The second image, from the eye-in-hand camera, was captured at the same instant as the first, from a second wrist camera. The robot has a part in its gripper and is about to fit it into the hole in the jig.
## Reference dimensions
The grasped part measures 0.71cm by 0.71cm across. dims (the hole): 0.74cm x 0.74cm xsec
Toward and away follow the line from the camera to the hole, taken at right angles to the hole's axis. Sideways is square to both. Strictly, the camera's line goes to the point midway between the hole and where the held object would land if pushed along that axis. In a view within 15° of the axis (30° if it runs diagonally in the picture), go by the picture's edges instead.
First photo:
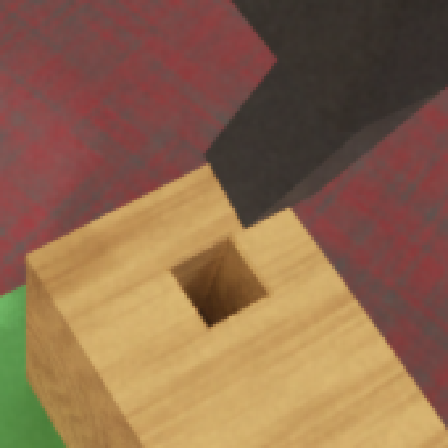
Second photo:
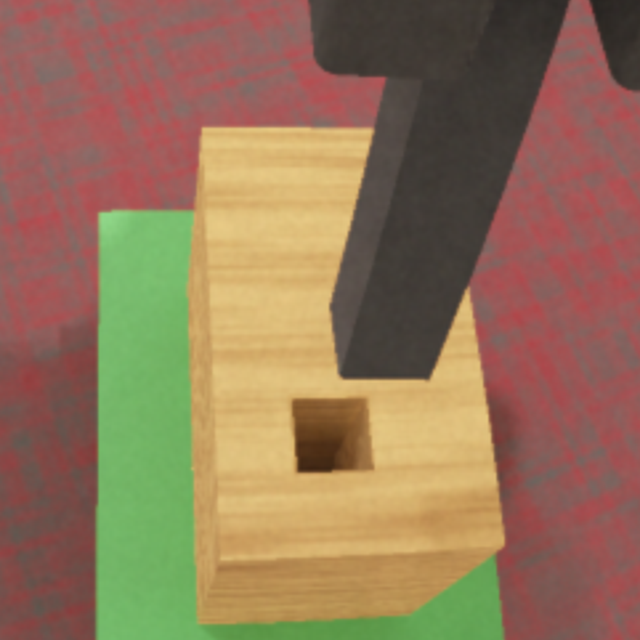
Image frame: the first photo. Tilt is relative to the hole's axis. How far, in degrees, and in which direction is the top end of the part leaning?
10° to the right
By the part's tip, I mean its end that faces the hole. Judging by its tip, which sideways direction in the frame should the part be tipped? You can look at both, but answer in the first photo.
Right
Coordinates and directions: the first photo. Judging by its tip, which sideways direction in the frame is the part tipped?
Left
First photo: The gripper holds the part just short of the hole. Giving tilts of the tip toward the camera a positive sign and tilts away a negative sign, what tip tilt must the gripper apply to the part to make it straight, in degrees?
+11°
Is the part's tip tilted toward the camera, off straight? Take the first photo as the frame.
No.
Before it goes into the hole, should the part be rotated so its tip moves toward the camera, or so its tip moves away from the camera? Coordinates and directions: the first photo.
It should be rotated so its tip moves toward the camera.
